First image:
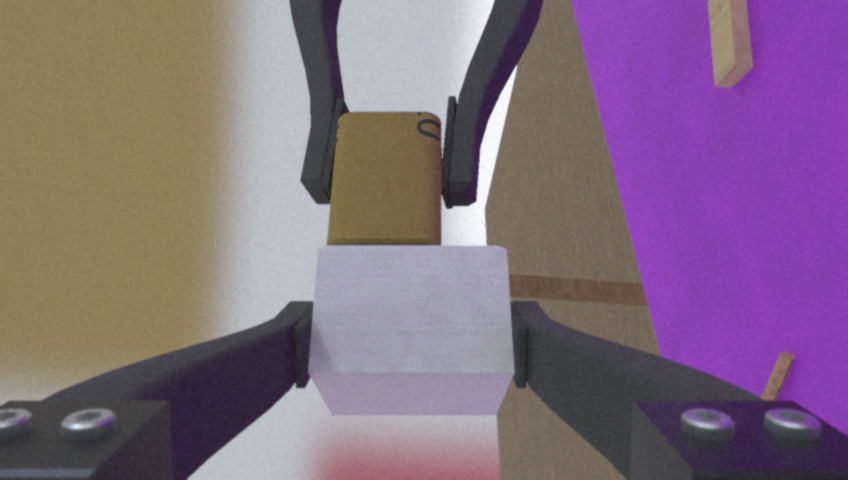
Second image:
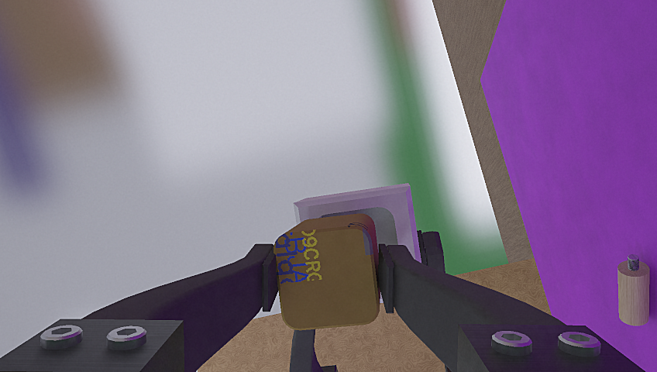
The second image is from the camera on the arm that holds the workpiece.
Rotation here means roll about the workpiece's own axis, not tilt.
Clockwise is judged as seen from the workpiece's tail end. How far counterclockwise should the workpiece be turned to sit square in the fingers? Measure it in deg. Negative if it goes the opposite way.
-7
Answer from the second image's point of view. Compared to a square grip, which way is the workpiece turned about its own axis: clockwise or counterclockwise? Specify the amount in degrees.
counterclockwise, 7°
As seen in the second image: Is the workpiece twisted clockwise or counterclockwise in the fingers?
counterclockwise
